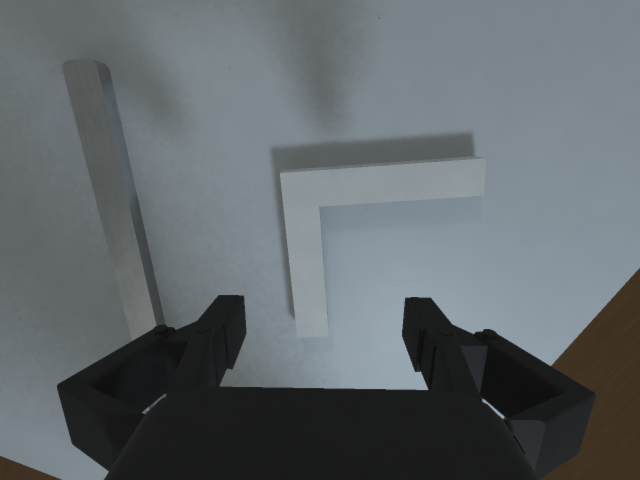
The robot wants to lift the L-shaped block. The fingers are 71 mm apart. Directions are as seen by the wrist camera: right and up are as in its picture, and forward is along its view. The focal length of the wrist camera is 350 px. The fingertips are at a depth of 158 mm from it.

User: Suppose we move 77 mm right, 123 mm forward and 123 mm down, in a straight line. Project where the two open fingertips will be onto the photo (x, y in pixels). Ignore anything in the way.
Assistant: [374, 434] and [463, 436]

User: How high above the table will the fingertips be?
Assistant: 19 mm

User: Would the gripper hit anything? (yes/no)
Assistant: no
